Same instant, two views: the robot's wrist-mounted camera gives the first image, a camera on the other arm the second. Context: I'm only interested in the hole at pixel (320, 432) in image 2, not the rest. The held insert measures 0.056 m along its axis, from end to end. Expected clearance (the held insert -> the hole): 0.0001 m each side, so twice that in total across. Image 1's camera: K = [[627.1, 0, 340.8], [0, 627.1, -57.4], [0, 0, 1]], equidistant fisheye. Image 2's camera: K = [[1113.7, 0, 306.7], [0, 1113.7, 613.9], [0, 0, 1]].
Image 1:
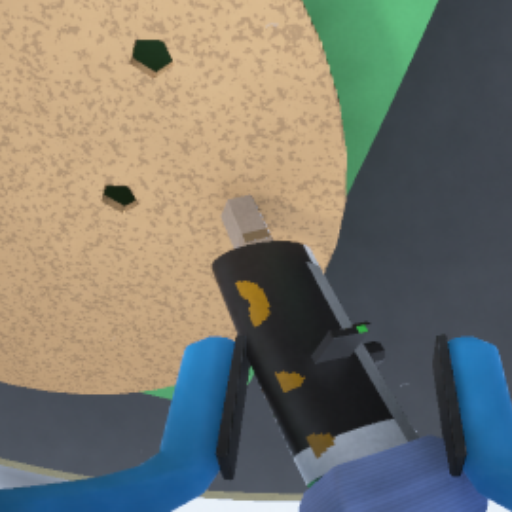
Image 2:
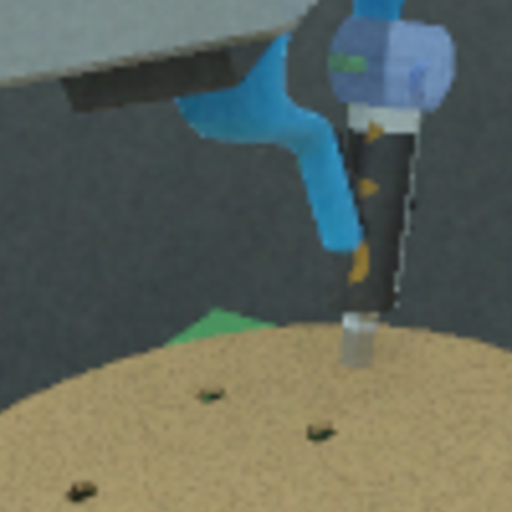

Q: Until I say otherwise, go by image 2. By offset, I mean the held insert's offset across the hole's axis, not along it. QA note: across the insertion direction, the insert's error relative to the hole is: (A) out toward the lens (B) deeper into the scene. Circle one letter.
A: B
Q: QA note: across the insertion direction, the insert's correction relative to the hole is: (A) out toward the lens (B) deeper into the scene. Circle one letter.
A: A
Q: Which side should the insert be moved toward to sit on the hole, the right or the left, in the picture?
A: left
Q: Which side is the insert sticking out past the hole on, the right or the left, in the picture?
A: right
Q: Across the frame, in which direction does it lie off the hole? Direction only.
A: right
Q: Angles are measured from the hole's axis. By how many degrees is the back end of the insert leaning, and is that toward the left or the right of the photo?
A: 17°, toward the right.
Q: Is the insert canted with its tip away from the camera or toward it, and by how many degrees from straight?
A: Tip toward the camera, 16°
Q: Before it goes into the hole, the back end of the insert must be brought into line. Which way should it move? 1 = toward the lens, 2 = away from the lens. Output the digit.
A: 1
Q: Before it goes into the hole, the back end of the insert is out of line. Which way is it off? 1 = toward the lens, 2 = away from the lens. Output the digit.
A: 2
